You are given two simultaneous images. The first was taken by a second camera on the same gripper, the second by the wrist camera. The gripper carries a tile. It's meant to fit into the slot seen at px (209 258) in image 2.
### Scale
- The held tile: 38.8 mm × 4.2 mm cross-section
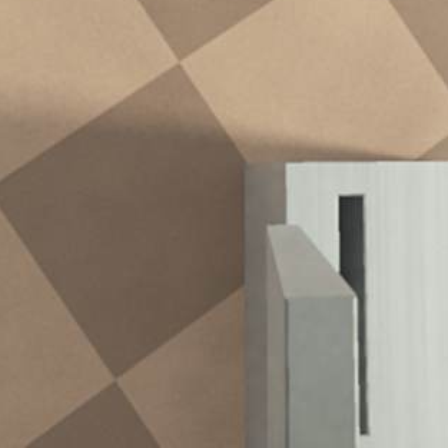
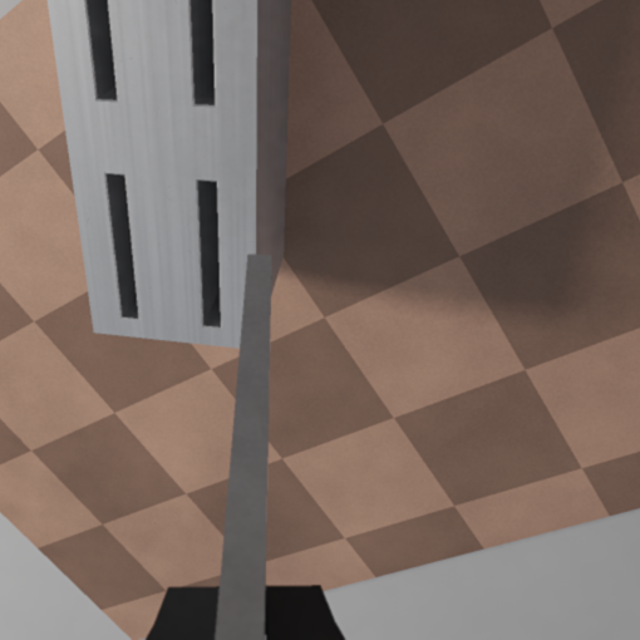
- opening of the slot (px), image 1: (352,313)
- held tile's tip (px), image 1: (283,376)
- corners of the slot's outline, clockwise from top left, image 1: (338,195), (363,195), (367,435), (341,436)
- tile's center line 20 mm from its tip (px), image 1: (288,412)
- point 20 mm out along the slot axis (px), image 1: (384,332)
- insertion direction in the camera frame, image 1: [-0.20, 0.14, 0.97]
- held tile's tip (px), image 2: (259,345)
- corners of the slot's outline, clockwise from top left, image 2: (197,180), (216,182), (220,328), (203,326)
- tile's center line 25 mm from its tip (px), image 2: (254,439)
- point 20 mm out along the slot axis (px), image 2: (188,302)
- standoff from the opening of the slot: 36.2 mm
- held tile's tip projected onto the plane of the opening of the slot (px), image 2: (285,256)
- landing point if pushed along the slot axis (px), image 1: (245,333)

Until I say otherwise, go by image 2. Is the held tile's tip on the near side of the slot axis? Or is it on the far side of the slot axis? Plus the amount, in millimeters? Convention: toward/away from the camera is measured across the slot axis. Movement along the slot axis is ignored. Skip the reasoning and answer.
8.2 mm to the near side

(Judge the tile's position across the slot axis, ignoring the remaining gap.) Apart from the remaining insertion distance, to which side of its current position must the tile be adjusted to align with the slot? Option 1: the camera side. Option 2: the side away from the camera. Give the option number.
2

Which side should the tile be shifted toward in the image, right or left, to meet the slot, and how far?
Left, 16.3 mm

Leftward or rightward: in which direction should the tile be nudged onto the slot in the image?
Leftward

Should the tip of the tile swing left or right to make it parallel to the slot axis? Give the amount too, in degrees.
8 degrees right

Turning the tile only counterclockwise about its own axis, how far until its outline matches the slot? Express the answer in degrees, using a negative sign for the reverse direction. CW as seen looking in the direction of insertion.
0
